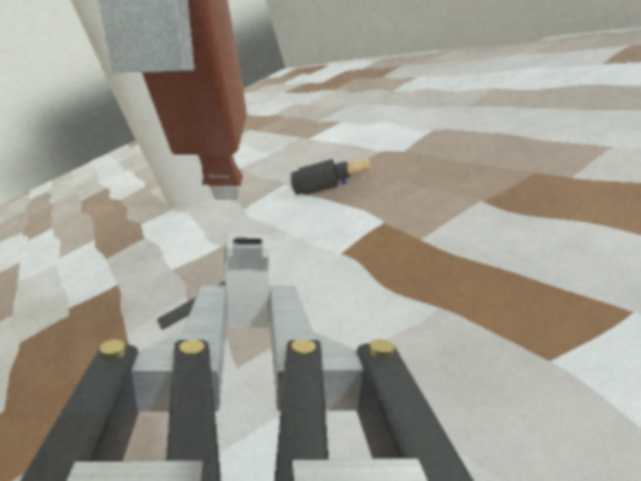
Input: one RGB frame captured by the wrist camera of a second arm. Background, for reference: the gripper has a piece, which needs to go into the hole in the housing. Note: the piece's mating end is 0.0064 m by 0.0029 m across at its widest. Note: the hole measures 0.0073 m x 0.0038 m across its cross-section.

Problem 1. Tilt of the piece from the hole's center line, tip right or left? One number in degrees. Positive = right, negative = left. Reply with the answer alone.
+9
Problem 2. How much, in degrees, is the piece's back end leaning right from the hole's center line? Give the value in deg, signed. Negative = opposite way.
-9
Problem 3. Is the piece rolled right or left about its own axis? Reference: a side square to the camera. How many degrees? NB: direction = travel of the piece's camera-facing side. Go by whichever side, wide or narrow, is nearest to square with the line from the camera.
Unclear from this view: probably between 40° left and 9° left. A closer look or another angle would help.
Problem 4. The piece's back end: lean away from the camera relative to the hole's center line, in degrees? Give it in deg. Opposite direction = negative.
-25
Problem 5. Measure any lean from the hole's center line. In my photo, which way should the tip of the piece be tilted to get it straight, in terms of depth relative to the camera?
Toward the camera
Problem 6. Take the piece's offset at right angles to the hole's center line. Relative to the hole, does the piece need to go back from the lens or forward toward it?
Forward toward the lens, 5 mm.
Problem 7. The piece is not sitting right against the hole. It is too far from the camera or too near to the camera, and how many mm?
Too far from the camera, by 5 mm.
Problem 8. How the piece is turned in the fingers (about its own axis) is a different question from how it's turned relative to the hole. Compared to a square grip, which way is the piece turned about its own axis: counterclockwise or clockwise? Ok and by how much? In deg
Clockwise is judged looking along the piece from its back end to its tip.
Unclear from this view: probably between 26° clockwise and 4° counterclockwise. A closer look or another angle would help.
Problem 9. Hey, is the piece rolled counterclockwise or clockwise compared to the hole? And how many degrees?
Hard to tell from this view: somewhere between 21° clockwise and 9° counterclockwise. I'd look again from closer, or from another side.
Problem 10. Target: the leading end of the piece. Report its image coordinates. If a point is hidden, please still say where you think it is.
(226, 195)
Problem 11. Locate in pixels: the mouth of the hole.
(247, 240)
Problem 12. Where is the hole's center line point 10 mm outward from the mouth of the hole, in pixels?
(247, 201)
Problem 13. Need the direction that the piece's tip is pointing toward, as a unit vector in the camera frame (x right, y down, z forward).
[0.13, 0.50, 0.86]
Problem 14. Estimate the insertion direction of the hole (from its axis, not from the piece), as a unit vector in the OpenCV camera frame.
[0.00, 0.82, 0.57]
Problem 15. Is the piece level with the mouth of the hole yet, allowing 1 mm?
no
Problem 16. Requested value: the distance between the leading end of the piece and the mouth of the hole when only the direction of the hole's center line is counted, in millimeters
10
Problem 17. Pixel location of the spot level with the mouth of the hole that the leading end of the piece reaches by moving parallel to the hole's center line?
(227, 232)
